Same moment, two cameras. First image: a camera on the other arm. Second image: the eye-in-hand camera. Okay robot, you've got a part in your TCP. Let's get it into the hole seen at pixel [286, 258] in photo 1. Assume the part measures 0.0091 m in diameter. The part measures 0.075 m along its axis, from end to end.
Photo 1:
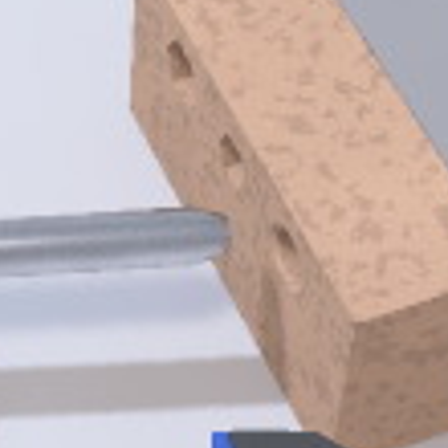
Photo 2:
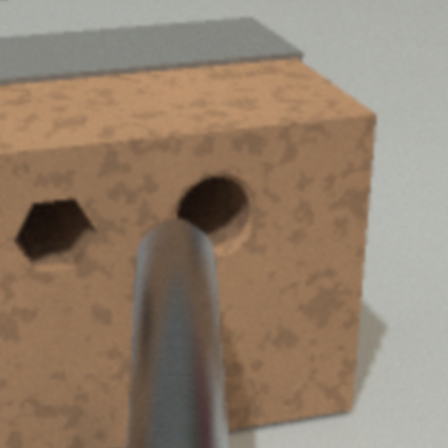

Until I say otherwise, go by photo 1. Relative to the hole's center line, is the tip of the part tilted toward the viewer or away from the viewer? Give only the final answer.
toward
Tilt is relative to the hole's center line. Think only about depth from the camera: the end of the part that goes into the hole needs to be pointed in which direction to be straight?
Away from the camera
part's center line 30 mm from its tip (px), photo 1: (33, 246)
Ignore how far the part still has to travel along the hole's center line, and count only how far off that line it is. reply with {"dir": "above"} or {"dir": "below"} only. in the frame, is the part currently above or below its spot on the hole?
{"dir": "above"}
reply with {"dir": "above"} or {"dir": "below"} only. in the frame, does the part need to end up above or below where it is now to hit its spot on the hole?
{"dir": "below"}
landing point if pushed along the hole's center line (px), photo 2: (159, 220)
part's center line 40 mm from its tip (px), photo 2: (177, 422)
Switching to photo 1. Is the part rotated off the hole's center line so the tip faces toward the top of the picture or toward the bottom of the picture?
down
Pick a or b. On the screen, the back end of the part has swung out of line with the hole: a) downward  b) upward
b
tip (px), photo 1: (228, 233)
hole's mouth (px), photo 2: (215, 216)
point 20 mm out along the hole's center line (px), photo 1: (165, 296)
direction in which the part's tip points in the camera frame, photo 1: [1.00, -0.06, 0.02]
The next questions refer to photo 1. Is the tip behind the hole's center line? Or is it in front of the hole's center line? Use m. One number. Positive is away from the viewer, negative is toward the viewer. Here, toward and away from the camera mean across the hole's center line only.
0.0035
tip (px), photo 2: (175, 240)
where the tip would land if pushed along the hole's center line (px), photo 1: (267, 221)
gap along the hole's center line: 0.0065 m
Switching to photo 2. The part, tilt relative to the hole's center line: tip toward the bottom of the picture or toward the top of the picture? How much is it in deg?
up, 1°
